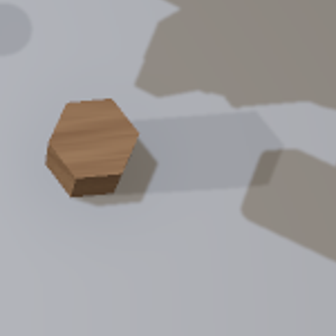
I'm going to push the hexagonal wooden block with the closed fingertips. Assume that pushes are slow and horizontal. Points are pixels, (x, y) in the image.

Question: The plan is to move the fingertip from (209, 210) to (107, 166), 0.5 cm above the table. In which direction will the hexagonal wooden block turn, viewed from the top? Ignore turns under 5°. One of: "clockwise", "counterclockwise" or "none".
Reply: none
